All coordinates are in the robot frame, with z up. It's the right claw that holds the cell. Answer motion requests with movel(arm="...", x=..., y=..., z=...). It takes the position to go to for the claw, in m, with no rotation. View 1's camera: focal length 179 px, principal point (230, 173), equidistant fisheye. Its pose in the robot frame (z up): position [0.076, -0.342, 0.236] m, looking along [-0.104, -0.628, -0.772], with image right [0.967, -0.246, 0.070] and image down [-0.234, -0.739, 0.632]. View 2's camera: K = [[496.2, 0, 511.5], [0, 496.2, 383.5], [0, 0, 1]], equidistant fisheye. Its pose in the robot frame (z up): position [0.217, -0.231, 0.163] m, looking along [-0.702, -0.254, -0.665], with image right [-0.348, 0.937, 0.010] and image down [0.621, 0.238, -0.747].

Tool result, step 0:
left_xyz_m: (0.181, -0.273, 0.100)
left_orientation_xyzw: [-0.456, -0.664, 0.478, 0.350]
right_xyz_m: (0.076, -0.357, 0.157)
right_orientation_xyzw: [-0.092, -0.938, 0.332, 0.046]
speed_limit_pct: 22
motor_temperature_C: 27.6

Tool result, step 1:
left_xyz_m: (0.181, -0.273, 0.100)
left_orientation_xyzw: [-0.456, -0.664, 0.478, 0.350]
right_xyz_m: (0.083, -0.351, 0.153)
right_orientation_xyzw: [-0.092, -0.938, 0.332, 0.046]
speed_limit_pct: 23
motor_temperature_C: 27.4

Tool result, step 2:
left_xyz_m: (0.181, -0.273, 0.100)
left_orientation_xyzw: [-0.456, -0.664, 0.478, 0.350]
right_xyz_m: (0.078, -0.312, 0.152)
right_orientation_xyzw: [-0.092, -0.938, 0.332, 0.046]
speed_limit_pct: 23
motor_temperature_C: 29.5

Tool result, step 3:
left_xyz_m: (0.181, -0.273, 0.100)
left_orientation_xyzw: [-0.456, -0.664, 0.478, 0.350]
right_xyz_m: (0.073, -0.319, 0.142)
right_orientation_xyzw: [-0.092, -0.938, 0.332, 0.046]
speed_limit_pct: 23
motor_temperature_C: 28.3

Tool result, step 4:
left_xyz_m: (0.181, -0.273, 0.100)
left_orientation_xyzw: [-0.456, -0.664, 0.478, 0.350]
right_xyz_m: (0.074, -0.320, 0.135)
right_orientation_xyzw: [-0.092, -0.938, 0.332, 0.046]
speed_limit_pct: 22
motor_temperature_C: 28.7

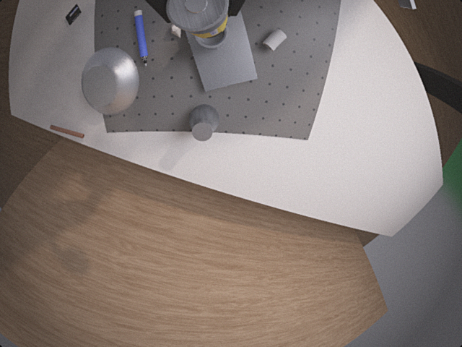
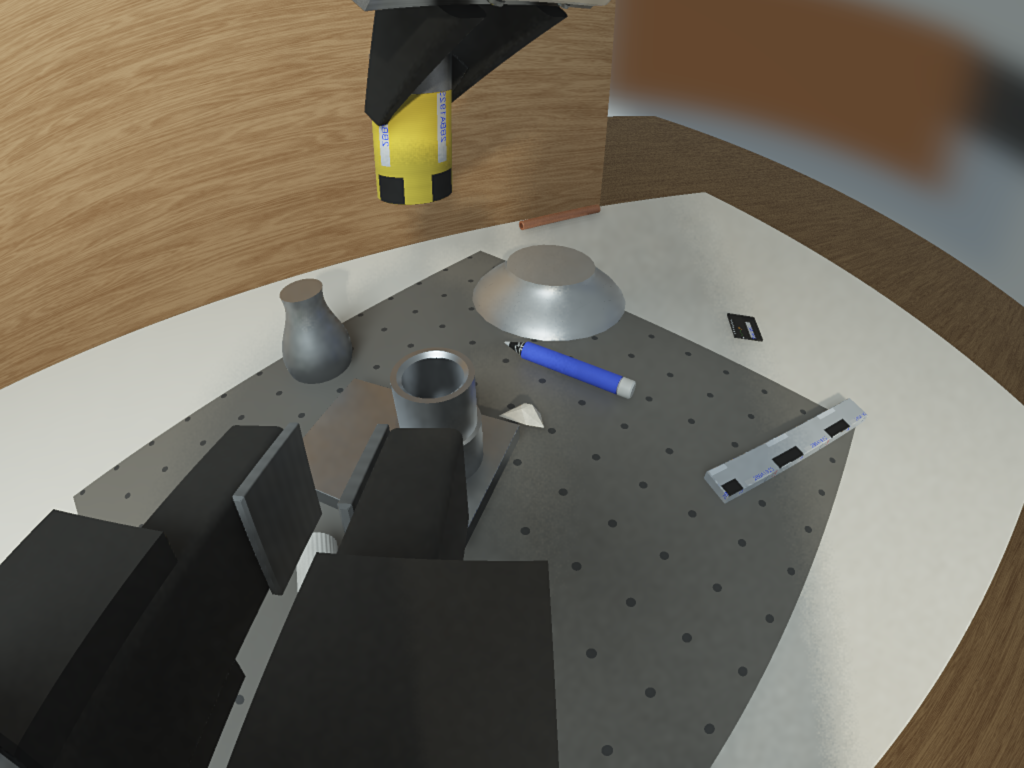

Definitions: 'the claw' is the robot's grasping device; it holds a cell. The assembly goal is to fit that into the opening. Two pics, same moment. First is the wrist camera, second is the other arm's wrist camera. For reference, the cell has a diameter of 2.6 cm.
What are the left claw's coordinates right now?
(0.181, -0.273, 0.100)
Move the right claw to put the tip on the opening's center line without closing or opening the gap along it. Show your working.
Now at (0.074, -0.320, 0.135)
Move by (0.001, 0.000, 0.000)
x: 0.074 + 0.001 = 0.075
y: -0.320 + 0.000 = -0.320
z: 0.135 + 0.000 = 0.135
Answer: movel(arm="right", x=0.075, y=-0.320, z=0.135)
